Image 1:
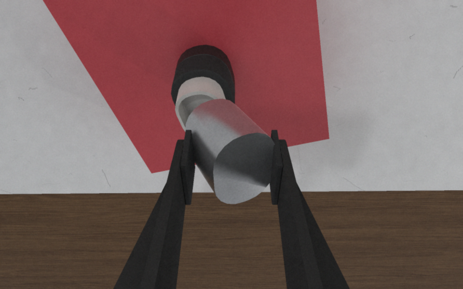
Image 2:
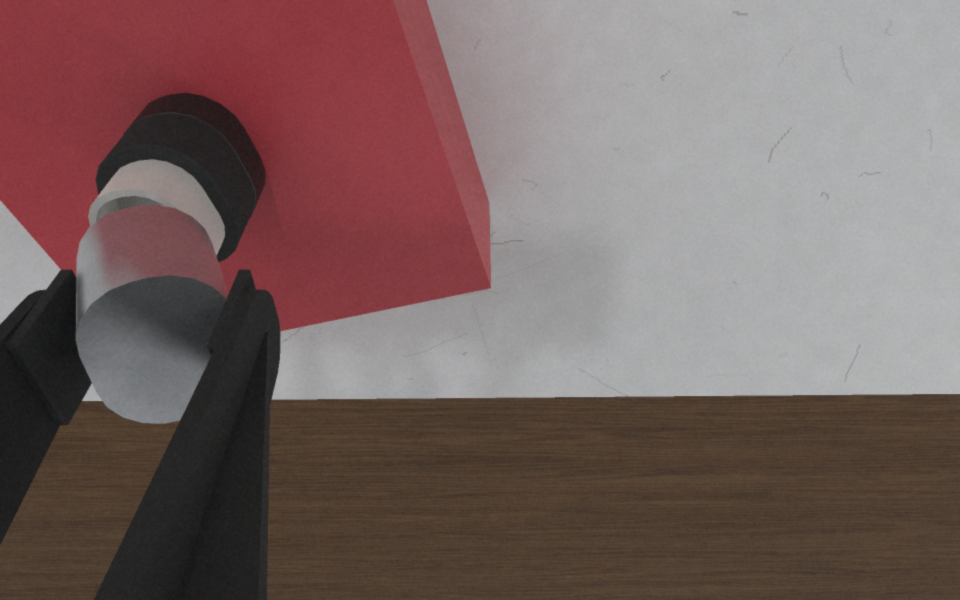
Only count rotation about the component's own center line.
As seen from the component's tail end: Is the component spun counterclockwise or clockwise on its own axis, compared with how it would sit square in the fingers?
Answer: Counterclockwise
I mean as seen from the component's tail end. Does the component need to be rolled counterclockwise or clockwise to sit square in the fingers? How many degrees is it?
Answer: Clockwise, 1.7°
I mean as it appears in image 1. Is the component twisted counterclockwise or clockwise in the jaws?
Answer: Counterclockwise
